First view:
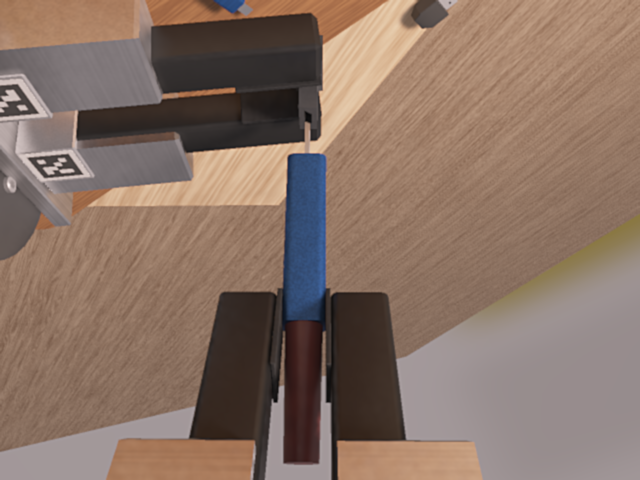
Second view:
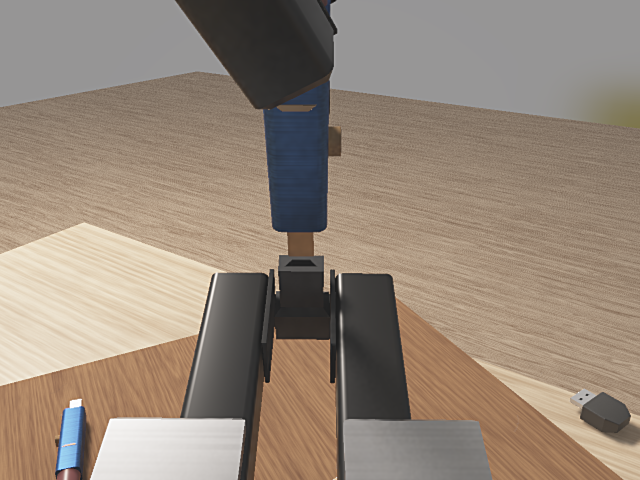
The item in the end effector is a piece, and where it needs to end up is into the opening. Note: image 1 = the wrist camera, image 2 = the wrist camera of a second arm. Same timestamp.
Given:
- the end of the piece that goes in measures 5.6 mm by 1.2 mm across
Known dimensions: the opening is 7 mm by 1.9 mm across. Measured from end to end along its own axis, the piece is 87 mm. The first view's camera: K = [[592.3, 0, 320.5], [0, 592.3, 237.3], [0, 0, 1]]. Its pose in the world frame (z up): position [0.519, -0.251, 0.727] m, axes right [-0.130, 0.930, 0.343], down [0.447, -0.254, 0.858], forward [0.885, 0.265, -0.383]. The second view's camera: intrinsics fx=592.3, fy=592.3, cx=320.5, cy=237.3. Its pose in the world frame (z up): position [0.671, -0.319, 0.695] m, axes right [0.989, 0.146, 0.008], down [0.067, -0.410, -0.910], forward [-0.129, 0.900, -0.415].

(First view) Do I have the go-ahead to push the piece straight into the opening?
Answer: Yes. It's lined up and straight, so push it straight in.
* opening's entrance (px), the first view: (308,118)
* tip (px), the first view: (307,127)
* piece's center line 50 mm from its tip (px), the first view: (304,300)
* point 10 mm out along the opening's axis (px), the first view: (307,149)
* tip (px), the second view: (301,254)
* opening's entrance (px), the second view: (301,263)
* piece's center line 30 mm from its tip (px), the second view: (297,143)
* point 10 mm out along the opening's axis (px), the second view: (300,231)
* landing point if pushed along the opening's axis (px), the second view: (301,263)
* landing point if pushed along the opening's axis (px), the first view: (307,118)
